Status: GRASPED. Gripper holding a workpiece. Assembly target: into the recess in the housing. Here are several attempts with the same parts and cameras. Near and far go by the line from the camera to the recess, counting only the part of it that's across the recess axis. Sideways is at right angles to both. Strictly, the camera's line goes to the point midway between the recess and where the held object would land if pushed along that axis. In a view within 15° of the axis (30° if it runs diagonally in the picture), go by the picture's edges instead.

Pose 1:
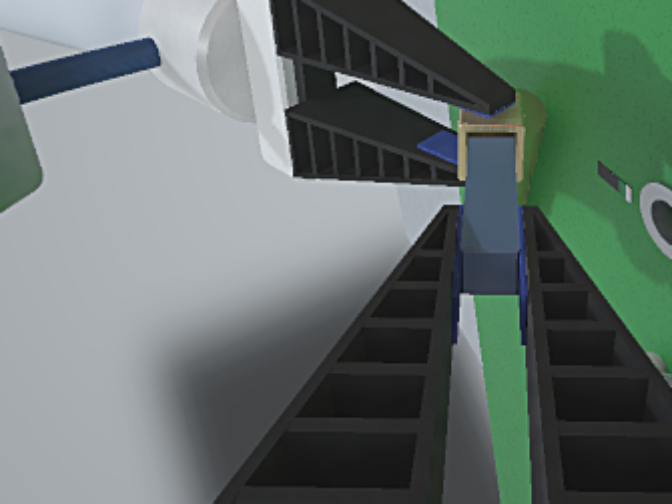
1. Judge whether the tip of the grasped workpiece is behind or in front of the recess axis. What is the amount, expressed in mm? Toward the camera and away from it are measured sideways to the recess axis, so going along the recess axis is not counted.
0 mm
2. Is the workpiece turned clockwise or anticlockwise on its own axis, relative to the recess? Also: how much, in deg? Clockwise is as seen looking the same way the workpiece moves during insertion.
0°
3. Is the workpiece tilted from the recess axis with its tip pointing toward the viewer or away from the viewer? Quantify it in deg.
0°
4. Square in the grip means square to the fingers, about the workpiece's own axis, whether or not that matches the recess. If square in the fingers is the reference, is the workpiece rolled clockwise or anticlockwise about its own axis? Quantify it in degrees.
0°
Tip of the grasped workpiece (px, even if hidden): [491, 155]
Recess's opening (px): [491, 154]

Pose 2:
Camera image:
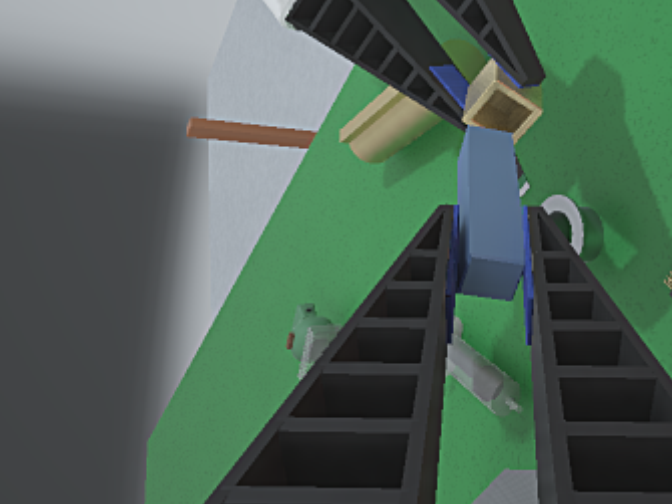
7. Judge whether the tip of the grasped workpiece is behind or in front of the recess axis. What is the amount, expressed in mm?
3 mm in front
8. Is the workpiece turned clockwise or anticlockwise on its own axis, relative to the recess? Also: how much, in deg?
21° anticlockwise
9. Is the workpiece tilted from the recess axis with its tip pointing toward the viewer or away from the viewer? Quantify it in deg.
2° toward
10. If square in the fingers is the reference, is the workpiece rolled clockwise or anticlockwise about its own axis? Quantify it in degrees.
14° clockwise
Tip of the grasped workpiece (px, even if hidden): [484, 145]
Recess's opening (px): [502, 116]

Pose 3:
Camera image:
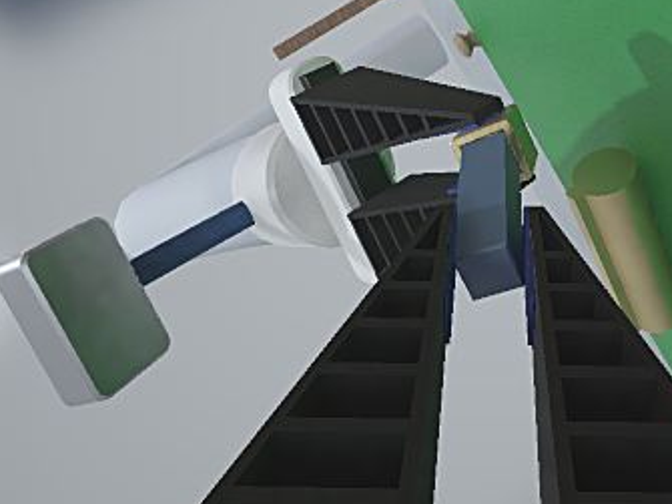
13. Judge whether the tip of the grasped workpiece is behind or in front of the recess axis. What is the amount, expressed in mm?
2 mm in front
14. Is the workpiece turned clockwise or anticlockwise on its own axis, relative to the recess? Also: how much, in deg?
4° clockwise
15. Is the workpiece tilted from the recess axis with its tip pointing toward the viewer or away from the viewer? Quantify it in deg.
9° toward
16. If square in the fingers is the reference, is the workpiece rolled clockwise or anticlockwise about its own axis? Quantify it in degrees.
21° anticlockwise
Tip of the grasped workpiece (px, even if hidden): [490, 155]
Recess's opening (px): [491, 159]
